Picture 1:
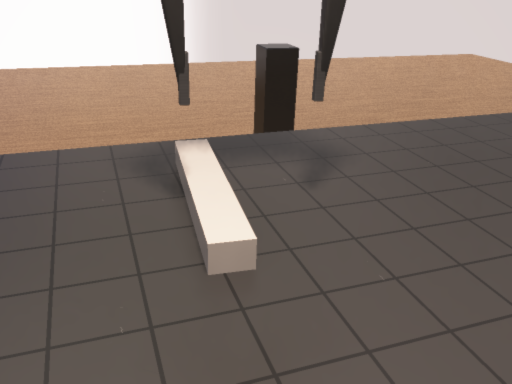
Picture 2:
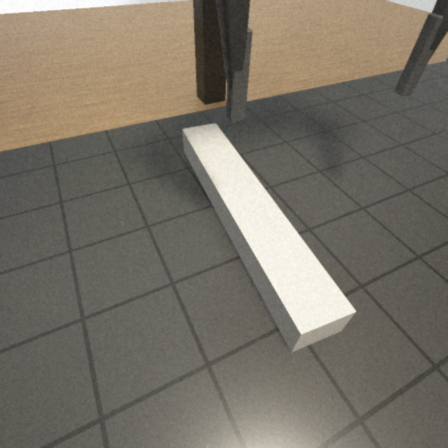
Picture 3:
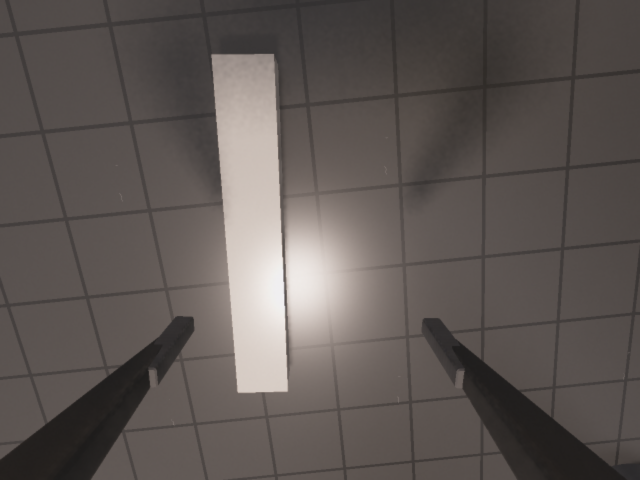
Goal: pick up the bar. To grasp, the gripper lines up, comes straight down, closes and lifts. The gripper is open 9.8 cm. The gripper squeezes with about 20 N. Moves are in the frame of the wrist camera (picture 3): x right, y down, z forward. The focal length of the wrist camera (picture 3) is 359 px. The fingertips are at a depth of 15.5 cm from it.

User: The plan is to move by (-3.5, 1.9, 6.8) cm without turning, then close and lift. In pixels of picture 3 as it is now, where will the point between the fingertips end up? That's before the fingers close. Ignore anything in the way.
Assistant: (255, 329)

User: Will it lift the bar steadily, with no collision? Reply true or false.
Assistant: false
